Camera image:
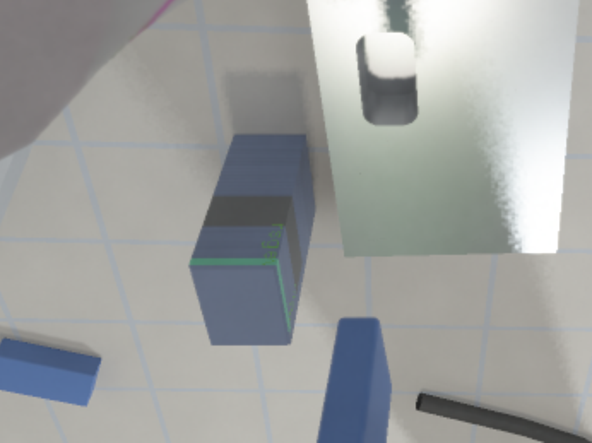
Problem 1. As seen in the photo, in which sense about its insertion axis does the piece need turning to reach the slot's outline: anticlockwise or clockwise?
clockwise
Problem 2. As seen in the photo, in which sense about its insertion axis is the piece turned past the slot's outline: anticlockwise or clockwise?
anticlockwise
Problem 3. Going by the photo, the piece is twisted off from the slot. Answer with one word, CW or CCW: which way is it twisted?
CCW
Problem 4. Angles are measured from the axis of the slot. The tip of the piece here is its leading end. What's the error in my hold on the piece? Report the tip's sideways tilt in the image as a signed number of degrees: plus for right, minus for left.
3°
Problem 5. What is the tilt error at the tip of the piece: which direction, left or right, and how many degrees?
Right, 3°
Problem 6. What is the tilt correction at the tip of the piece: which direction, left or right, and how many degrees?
Left, 3°
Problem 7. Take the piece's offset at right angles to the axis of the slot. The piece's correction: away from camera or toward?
Toward the camera.
